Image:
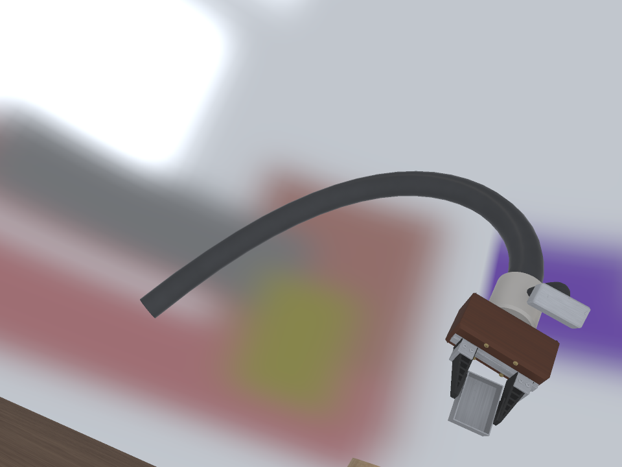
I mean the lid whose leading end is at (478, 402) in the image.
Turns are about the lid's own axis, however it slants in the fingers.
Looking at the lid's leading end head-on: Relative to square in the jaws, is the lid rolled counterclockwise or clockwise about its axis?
Counterclockwise
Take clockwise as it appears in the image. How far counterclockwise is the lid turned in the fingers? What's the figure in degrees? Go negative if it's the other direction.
9
